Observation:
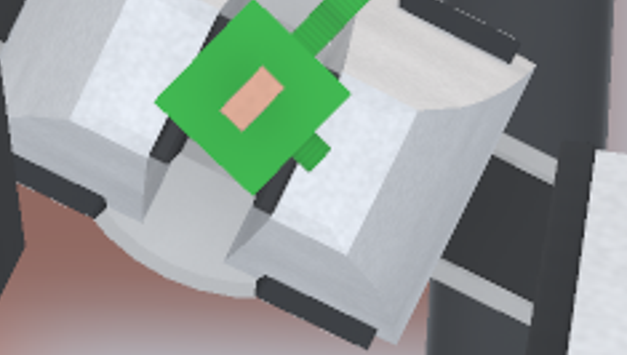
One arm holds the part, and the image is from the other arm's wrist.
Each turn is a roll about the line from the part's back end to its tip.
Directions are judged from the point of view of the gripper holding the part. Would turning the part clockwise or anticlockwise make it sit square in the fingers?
clockwise
